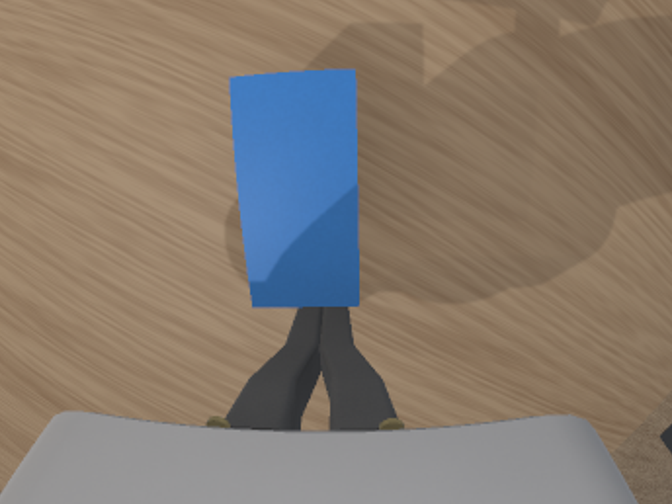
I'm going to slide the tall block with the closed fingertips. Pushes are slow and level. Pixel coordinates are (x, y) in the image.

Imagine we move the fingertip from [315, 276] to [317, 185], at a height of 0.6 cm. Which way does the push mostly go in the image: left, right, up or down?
up

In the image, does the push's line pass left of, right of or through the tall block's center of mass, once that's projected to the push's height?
Through it

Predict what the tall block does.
It slides along with almost no turn.
